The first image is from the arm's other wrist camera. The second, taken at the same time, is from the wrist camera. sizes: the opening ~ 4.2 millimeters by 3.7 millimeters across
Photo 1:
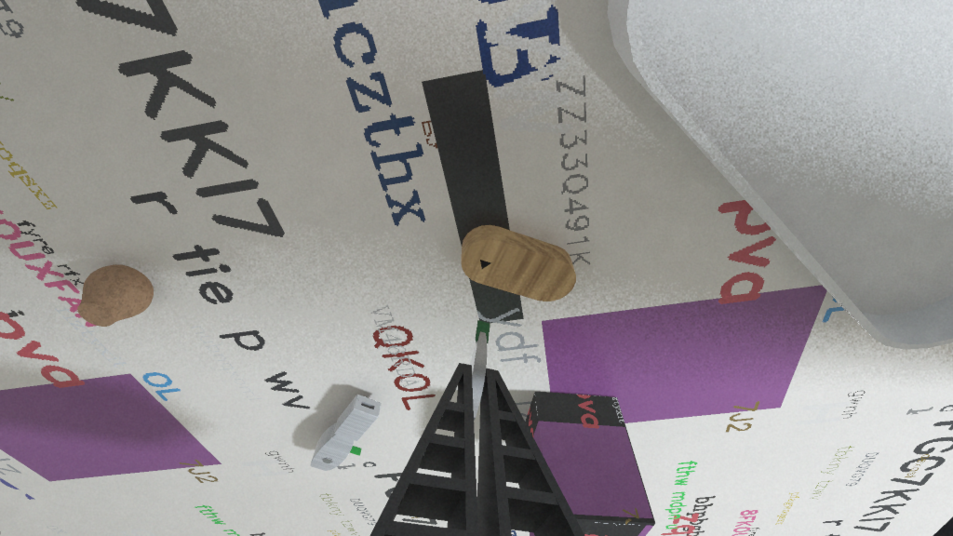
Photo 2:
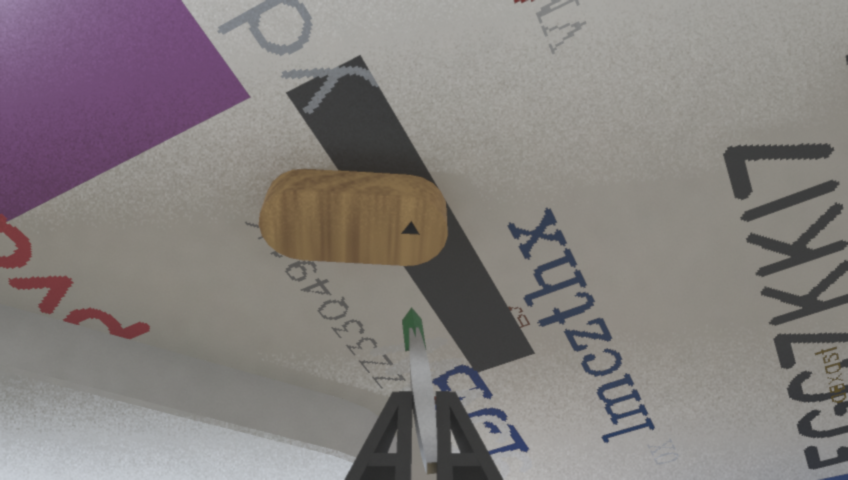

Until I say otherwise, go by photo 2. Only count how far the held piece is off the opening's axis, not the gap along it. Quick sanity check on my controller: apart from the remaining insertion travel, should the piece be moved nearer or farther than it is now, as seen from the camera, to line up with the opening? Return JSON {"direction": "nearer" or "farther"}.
{"direction": "farther"}

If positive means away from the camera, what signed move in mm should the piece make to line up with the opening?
+1.0 mm

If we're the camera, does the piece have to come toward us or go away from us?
away from us

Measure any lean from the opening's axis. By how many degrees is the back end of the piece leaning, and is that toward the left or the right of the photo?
6°, toward the right.

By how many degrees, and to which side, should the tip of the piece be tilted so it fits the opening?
6° to the right
